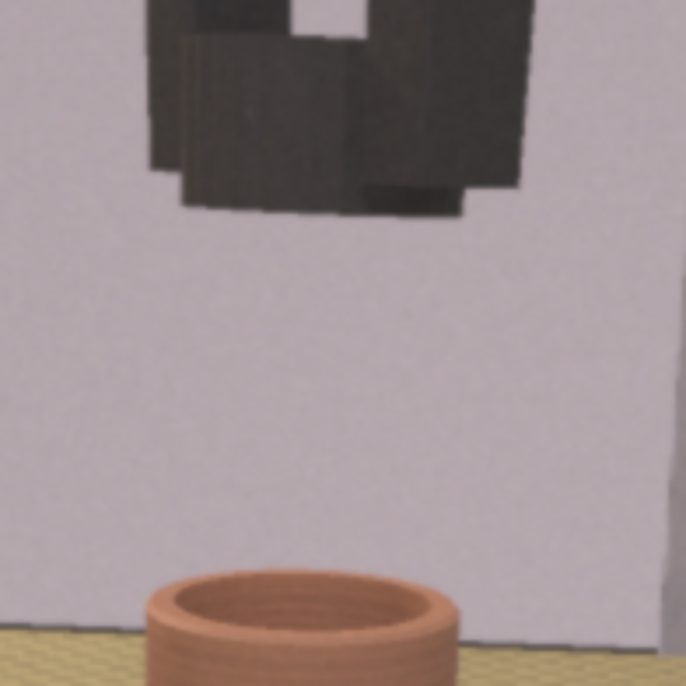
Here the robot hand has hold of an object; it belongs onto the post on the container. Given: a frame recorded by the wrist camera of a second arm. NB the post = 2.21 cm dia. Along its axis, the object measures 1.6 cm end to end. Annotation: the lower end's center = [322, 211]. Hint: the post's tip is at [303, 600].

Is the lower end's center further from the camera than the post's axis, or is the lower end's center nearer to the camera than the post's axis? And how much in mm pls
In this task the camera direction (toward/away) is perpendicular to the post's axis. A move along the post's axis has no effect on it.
73 mm further

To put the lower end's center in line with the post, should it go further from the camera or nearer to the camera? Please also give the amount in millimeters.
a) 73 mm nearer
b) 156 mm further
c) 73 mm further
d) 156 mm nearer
a

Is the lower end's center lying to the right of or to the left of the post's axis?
Right
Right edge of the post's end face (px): [453, 604]
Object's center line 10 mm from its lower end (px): [325, 110]
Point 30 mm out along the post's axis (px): [313, 156]
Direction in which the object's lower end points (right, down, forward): [-0.04, 0.96, 0.27]
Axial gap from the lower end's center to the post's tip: 25 mm
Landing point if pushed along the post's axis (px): [317, 448]
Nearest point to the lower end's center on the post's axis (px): [311, 240]
